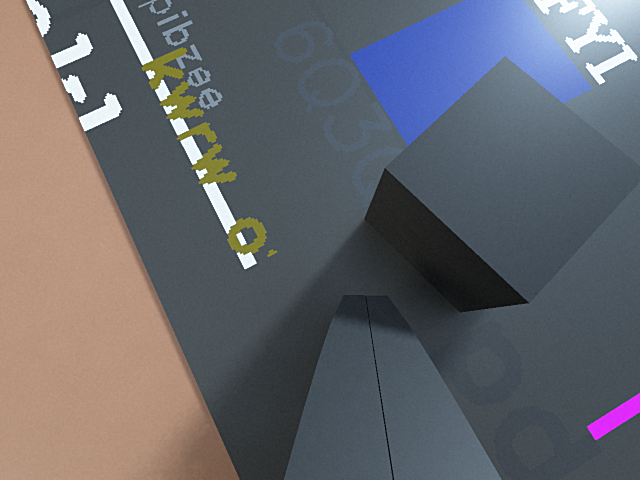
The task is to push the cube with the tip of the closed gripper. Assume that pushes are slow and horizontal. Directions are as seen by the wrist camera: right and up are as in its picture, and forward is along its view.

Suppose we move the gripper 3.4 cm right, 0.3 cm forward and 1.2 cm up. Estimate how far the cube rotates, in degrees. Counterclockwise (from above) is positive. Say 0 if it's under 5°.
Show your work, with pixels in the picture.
The push goes from (363, 315) to (506, 263).
In the picture, it goes mostly right.
The center of mass is at (479, 200). Projected to the push's height, it's at (472, 205).
The push's line passes below the center of mass.
Pushing right, below the center of mass, turns it counterclockwise.
Answer: 37
